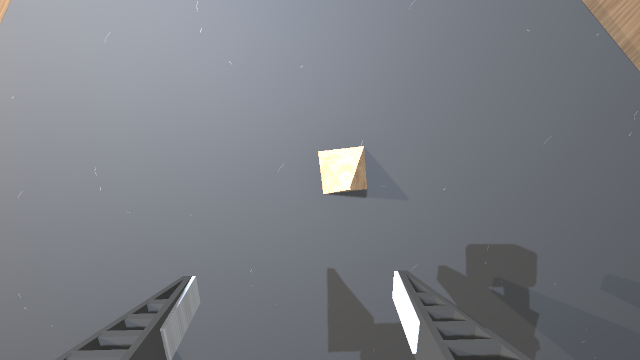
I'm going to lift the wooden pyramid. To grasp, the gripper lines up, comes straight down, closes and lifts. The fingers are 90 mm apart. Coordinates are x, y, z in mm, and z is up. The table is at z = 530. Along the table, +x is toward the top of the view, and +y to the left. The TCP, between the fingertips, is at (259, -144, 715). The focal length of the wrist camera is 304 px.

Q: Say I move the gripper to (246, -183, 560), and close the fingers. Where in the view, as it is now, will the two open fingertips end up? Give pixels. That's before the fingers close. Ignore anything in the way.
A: (299, 193) and (392, 191)

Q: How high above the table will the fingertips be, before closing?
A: 30 mm

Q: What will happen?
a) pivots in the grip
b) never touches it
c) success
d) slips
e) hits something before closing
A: c

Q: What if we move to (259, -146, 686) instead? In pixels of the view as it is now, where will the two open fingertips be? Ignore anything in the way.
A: (222, 254) and (384, 250)

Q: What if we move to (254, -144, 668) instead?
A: (227, 245) and (373, 241)

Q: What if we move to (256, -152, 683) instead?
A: (234, 255) and (394, 251)

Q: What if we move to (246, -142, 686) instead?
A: (218, 273) and (376, 269)
